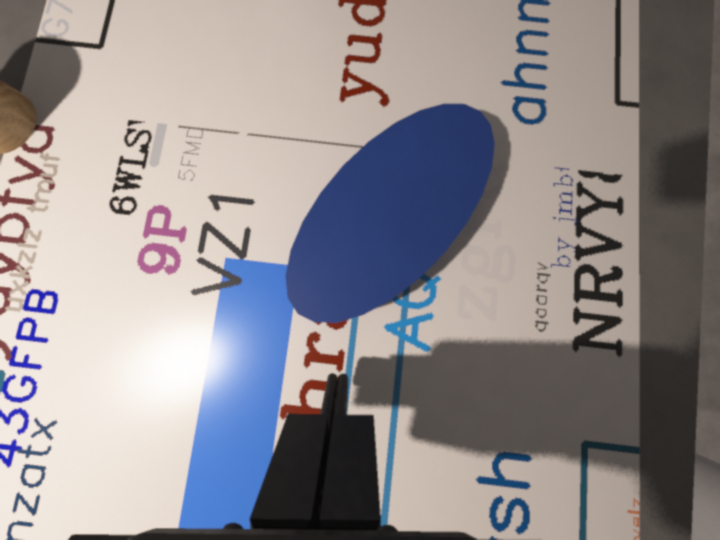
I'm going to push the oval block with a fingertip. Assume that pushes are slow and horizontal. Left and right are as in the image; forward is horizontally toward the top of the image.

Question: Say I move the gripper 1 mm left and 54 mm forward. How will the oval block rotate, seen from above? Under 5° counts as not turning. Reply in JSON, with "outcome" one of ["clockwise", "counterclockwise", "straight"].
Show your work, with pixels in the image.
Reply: The push goes from (338, 385) to (336, 277).
In the image, it goes mostly up.
The center of mass is at (391, 213).
The push's line passes left of the center of mass.
Pushing up, left of the center of mass, turns it clockwise.
Answer: {"outcome": "clockwise"}
